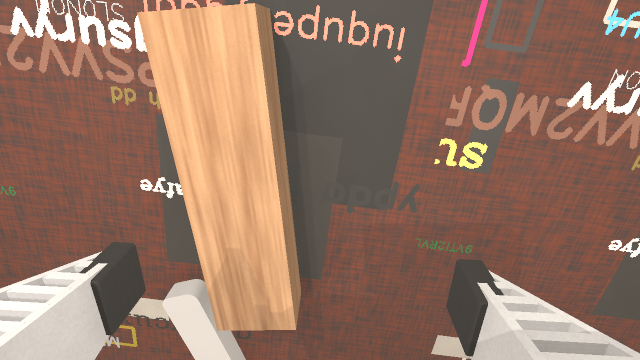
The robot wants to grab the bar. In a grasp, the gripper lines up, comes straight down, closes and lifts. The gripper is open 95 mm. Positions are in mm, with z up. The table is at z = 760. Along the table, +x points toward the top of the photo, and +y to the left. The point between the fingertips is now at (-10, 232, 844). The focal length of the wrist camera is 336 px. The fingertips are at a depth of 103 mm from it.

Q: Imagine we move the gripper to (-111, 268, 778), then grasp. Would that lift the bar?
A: No.

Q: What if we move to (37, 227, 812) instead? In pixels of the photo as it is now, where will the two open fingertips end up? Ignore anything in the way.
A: (180, 97) and (460, 107)

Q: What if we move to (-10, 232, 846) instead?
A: (138, 271) and (452, 288)
